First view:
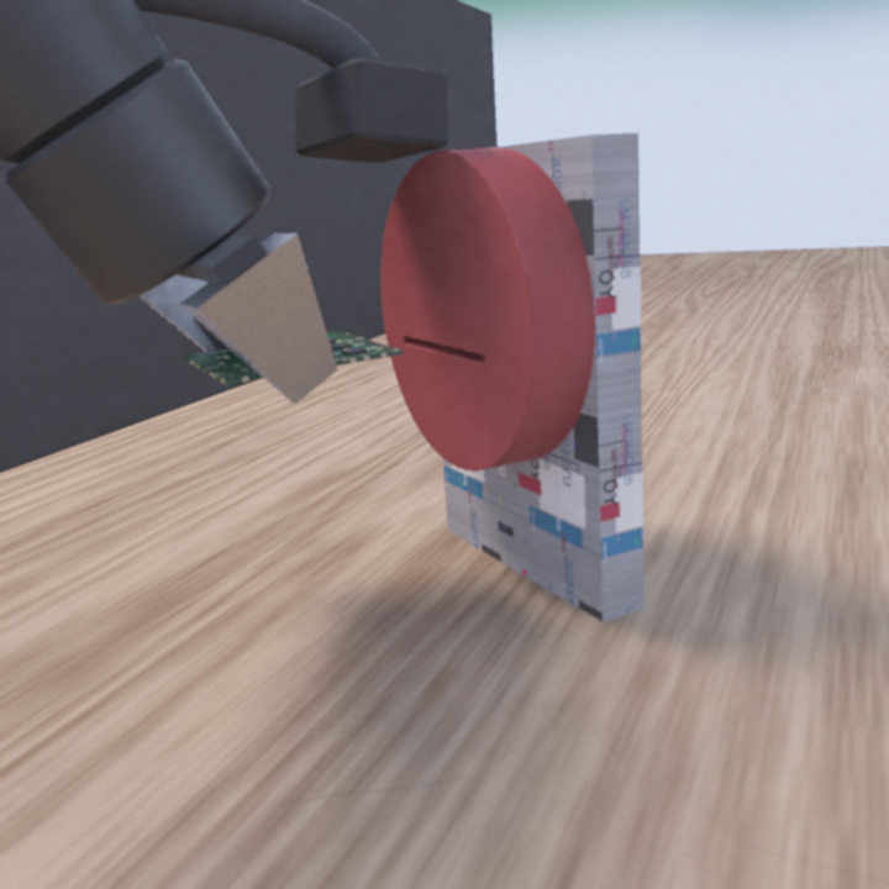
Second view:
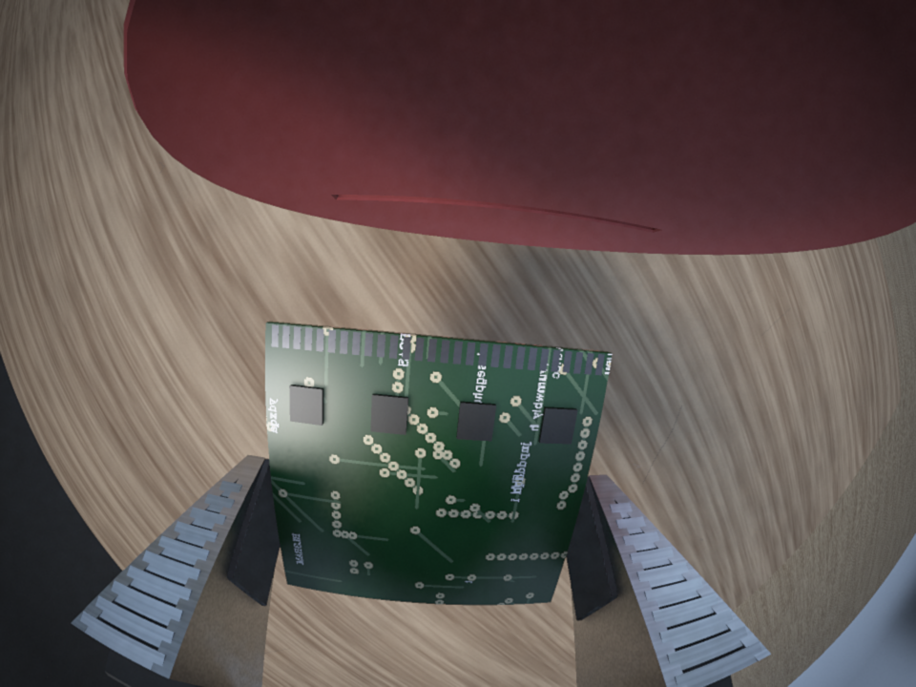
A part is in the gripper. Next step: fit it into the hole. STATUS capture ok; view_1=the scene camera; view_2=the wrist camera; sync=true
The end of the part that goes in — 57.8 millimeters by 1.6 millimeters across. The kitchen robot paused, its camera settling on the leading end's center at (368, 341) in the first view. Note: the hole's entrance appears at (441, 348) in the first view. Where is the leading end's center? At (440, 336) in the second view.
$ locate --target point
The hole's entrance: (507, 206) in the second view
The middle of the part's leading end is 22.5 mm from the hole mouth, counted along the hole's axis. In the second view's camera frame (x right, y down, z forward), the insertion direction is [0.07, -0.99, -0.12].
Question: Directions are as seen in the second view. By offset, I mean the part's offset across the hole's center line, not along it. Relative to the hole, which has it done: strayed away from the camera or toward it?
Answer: toward

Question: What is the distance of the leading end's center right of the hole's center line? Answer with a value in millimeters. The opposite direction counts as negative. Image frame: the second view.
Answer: -9.4

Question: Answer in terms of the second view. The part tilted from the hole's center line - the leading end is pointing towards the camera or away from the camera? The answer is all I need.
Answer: Towards

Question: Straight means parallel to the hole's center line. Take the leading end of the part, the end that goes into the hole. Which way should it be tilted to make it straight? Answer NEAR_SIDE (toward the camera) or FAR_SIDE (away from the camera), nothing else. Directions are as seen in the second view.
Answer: FAR_SIDE

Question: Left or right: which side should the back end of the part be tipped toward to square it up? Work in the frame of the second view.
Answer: Right

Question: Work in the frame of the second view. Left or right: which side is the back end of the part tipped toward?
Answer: Left
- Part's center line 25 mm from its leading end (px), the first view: (298, 353)
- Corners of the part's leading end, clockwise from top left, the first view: (339, 331), (401, 349), (401, 354), (340, 335)
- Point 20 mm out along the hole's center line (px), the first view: (388, 356)
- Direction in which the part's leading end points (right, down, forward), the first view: [0.89, -0.19, 0.40]
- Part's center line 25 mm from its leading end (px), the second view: (428, 478)
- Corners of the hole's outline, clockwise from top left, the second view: (333, 195), (660, 229), (652, 232), (337, 199)
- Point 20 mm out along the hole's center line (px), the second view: (499, 323)
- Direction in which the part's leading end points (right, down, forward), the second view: [0.10, -0.98, -0.14]
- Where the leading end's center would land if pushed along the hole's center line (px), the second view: (450, 195)
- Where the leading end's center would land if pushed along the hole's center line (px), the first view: (427, 333)

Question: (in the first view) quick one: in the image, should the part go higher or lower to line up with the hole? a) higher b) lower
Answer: b

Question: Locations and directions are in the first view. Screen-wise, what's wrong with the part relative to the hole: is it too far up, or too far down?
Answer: It's too far up on the screen.

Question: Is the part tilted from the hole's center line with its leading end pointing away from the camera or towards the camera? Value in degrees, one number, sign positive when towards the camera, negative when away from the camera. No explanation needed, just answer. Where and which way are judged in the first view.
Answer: +2

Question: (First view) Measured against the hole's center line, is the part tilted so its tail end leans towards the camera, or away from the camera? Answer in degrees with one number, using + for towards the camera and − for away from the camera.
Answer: -2
